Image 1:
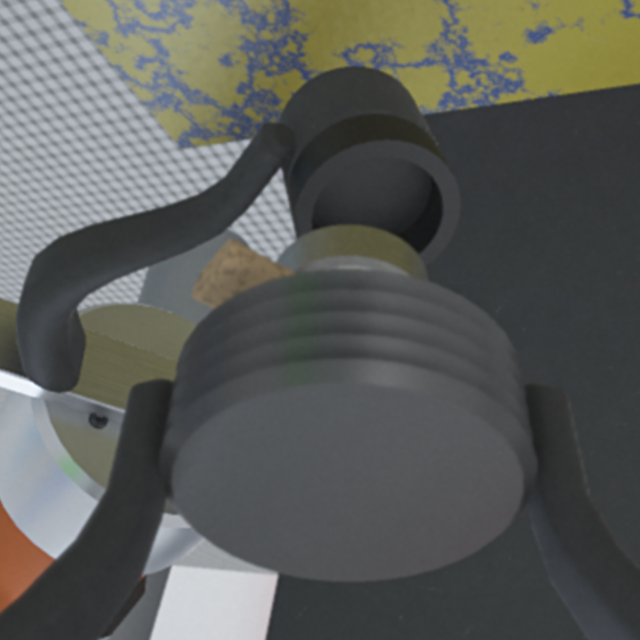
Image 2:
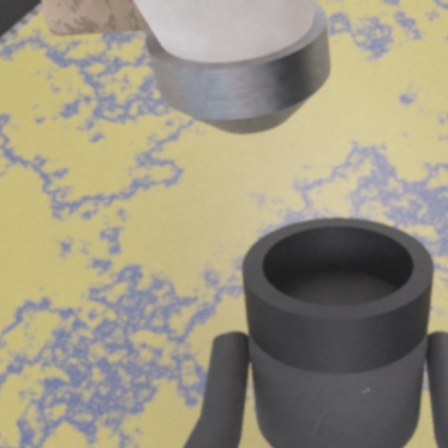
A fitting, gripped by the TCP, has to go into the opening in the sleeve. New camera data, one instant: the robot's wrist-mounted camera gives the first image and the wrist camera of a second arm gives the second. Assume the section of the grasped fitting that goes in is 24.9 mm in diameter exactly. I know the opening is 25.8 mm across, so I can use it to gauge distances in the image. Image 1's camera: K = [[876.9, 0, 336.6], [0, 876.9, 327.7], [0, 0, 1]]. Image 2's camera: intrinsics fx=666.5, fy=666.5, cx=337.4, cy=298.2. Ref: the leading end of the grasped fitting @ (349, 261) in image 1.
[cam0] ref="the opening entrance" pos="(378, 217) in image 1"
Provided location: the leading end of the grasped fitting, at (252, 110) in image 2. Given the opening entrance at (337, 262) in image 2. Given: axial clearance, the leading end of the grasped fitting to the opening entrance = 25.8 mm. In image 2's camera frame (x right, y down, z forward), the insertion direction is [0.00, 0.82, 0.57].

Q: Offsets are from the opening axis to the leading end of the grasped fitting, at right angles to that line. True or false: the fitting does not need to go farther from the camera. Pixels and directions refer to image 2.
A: True
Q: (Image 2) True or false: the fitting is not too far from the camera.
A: False
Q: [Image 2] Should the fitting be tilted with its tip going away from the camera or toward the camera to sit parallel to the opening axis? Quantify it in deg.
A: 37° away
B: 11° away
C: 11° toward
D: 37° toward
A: C
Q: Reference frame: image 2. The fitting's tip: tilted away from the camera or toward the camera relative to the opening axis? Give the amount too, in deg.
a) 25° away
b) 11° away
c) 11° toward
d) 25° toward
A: b
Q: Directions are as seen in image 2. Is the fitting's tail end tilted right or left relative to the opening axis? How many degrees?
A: left, 5°
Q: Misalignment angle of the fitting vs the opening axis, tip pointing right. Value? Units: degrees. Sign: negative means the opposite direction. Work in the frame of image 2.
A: +5
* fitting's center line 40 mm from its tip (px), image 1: (347, 464)
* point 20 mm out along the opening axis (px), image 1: (399, 277)
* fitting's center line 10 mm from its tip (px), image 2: (240, 46)
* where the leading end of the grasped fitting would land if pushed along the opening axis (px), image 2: (263, 257)
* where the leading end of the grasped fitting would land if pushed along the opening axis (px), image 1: (326, 182)
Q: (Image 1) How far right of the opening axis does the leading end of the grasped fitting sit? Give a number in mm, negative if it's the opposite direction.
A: -7.1
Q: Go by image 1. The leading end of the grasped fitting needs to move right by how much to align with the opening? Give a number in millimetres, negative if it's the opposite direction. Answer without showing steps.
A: +7.1
